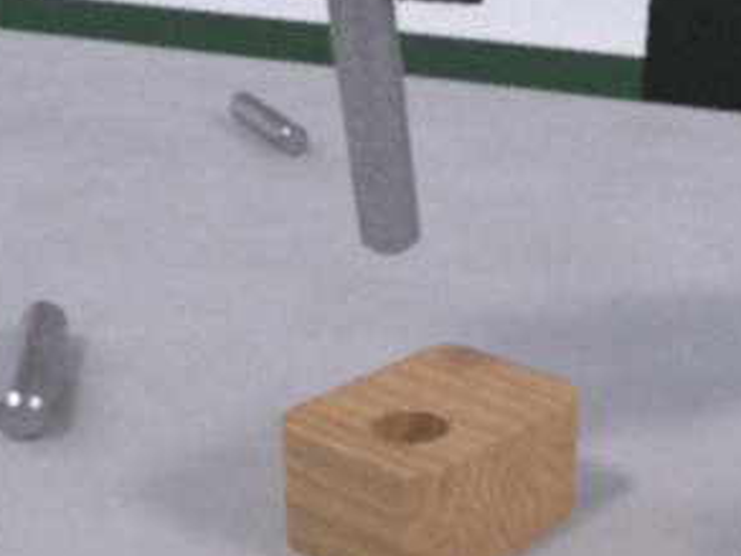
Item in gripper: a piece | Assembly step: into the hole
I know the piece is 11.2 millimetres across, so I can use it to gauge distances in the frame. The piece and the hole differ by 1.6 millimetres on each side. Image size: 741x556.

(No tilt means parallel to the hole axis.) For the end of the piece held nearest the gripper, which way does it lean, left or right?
left
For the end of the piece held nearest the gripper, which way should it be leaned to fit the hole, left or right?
right
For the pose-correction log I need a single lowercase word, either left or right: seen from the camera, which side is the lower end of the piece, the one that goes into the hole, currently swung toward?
right
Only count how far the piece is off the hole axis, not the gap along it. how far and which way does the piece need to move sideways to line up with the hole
3 mm right
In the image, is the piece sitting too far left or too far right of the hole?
Left
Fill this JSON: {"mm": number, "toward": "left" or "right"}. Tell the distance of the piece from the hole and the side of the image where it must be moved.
{"mm": 3, "toward": "right"}
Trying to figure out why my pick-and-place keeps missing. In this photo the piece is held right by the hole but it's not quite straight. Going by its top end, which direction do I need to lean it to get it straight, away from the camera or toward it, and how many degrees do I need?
Away from the camera, 8.6°
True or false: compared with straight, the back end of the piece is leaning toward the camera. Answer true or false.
true
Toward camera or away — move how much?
18 mm toward the camera.
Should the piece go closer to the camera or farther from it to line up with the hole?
Closer
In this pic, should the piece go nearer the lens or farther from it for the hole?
Nearer
